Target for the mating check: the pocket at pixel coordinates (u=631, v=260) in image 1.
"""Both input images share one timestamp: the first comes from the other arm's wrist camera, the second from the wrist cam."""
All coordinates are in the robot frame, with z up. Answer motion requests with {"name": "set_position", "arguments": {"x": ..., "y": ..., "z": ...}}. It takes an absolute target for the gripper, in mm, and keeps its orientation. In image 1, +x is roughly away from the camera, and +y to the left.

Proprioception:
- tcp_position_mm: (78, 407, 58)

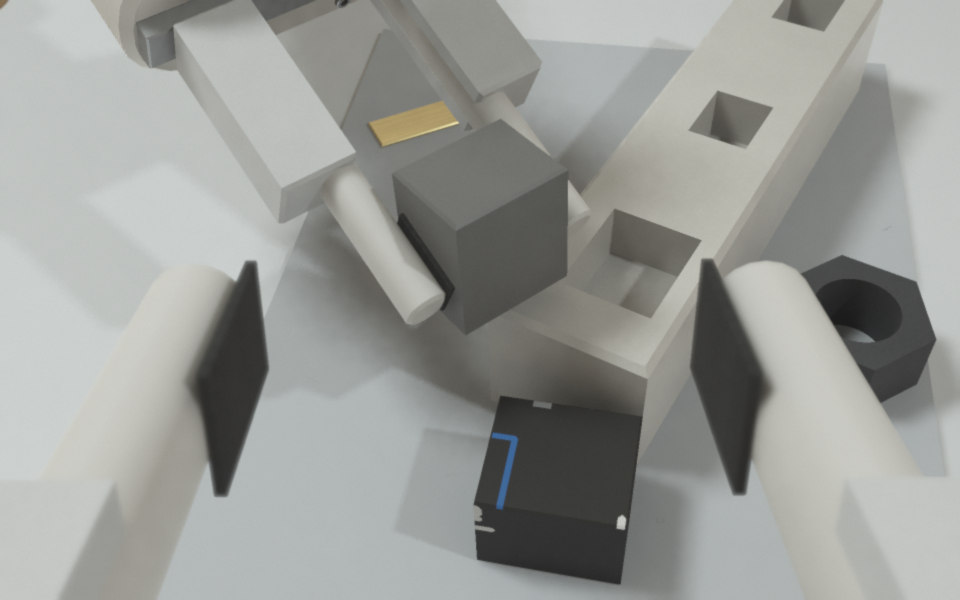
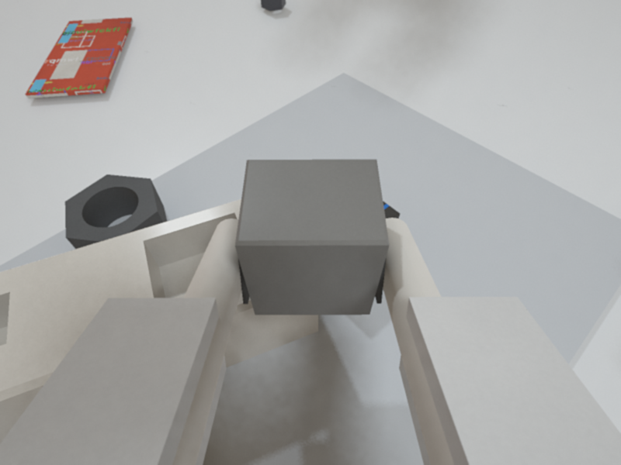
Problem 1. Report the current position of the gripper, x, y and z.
(78, 407, 58)

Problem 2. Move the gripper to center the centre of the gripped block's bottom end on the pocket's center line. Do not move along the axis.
{"name": "set_position", "arguments": {"x": 88, "y": 367, "z": 58}}

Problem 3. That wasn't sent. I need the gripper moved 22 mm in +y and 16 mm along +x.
{"name": "set_position", "arguments": {"x": 94, "y": 429, "z": 58}}
